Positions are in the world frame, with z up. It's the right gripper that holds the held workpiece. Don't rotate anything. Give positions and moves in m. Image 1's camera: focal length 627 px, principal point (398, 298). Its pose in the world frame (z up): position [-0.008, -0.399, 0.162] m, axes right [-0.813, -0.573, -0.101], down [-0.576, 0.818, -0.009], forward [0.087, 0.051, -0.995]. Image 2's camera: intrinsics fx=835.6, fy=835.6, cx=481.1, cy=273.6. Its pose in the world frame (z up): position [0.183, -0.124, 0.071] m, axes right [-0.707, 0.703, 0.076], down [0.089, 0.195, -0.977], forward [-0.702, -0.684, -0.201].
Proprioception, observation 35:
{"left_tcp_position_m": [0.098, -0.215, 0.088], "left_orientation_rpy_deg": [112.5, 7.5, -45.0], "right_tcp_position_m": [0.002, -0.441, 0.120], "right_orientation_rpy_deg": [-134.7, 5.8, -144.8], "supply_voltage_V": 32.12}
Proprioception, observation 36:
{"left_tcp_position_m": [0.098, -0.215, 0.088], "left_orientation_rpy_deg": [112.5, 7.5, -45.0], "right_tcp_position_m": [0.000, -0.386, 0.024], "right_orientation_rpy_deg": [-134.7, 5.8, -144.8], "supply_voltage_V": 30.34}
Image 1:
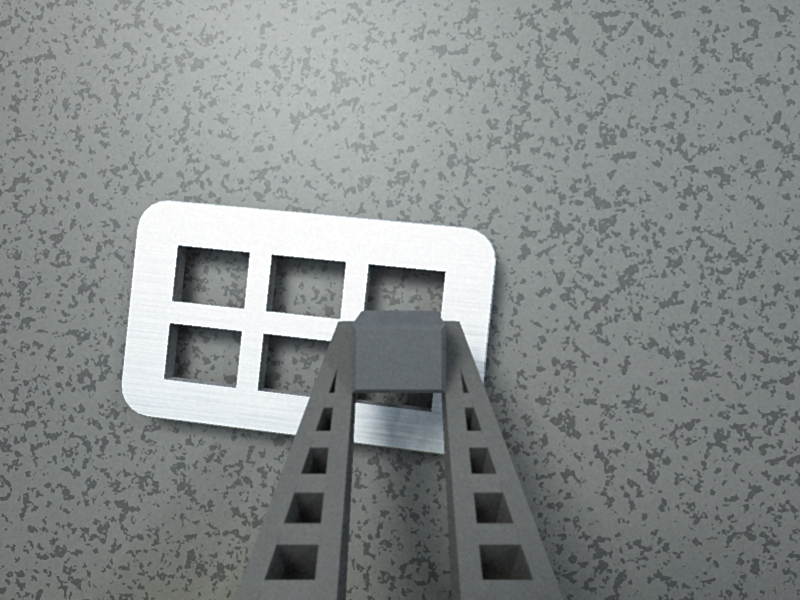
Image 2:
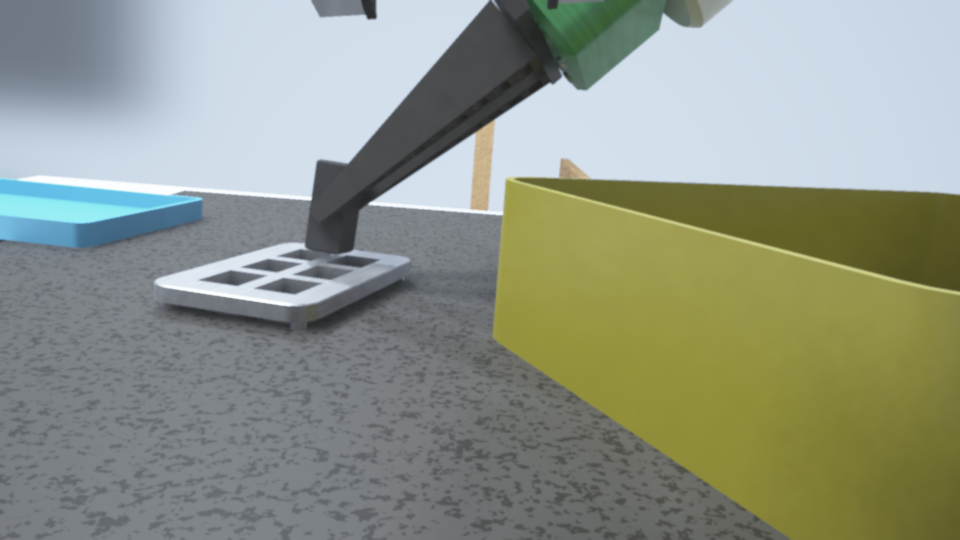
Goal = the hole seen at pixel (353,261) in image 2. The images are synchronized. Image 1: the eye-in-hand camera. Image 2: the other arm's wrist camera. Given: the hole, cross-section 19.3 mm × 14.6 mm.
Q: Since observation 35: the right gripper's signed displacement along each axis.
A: [-0.002, 0.055, -0.096]
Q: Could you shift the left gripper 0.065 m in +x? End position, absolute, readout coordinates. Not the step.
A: [0.163, -0.215, 0.088]
